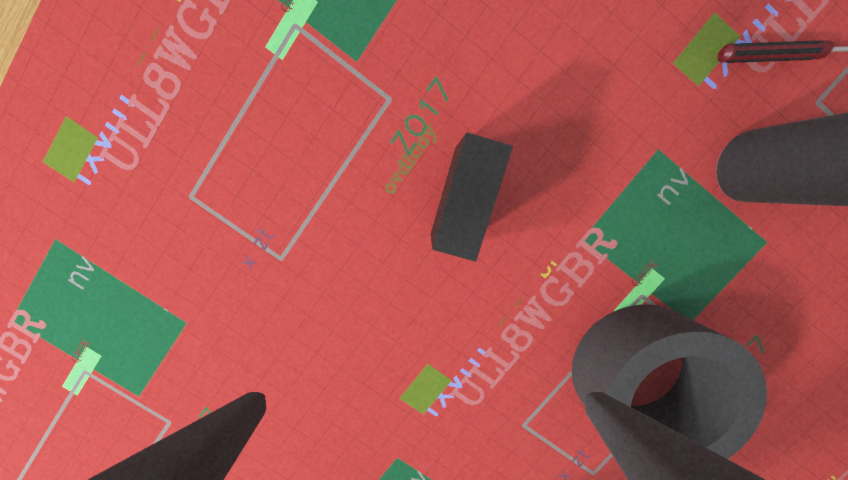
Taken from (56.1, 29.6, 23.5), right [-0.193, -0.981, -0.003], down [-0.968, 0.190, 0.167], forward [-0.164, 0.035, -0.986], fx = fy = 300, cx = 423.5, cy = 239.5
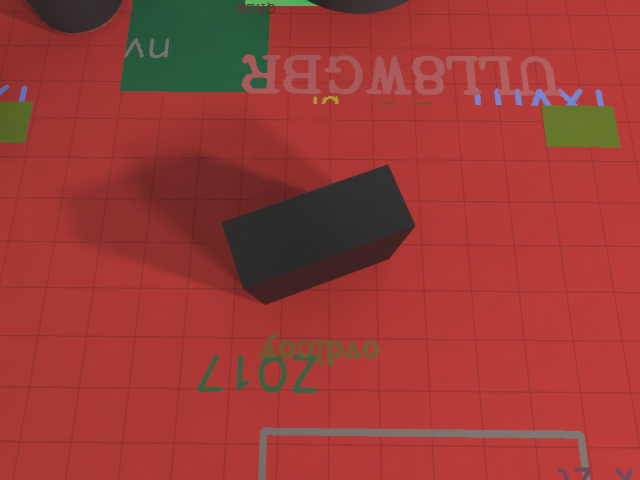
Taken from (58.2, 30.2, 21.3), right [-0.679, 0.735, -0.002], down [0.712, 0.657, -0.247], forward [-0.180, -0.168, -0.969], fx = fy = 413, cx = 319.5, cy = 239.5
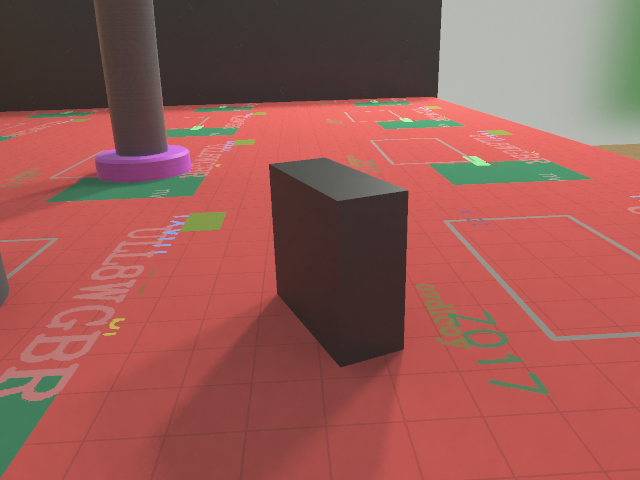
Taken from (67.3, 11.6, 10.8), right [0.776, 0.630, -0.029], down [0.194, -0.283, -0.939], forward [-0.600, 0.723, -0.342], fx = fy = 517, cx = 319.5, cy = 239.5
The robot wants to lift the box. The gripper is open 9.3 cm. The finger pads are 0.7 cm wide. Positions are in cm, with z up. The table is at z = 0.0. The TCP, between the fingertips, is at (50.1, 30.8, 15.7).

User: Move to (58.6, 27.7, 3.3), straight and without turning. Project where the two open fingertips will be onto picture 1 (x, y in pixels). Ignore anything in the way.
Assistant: (374, 145) and (518, 144)

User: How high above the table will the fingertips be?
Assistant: 3.3 cm

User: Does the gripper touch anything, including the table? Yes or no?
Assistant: No
